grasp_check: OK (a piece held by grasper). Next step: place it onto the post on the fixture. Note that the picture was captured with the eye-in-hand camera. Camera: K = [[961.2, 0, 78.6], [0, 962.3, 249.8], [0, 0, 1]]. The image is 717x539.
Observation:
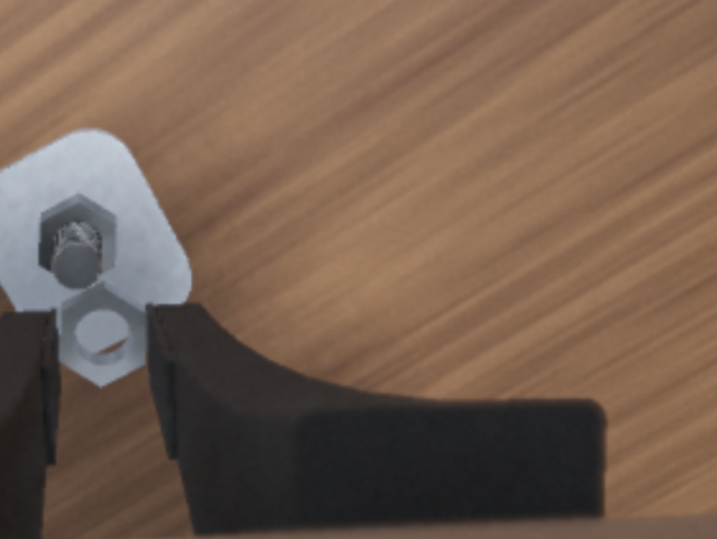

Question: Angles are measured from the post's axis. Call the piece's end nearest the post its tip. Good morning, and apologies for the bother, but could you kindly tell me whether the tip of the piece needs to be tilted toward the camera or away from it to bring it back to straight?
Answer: Toward
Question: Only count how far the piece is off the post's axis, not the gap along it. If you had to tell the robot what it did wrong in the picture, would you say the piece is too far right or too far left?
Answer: I'd say it's too far right.
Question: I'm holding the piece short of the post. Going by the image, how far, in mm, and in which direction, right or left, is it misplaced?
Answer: 3.8 mm, right
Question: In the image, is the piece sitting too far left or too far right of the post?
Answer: Right
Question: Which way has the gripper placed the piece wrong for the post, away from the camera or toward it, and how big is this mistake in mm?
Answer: Away from the camera, 8.6 mm.
